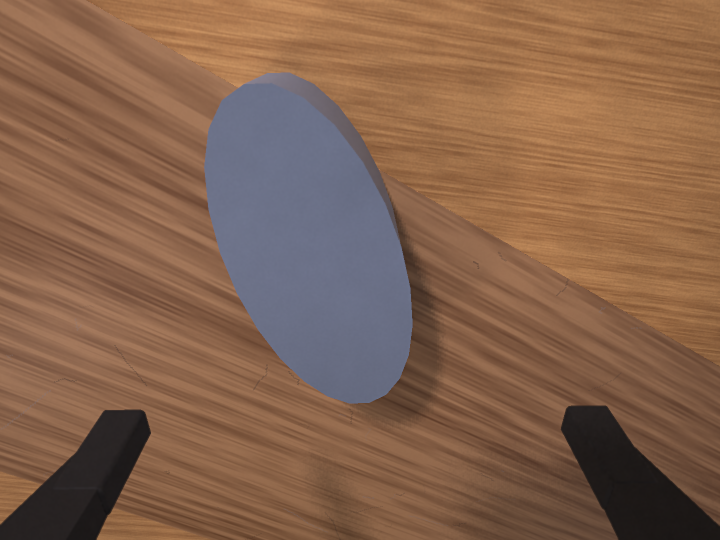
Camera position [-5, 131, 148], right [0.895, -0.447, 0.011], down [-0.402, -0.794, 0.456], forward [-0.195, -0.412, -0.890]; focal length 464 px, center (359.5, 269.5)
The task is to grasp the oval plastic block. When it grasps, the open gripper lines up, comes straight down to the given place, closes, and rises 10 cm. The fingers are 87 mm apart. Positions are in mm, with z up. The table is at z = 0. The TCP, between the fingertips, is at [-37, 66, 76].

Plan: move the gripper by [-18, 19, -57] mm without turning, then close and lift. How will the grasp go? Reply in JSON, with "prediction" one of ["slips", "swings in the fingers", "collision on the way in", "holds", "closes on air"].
{"prediction": "holds"}

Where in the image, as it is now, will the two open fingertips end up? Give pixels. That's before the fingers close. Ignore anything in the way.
[135, 263] and [416, 262]
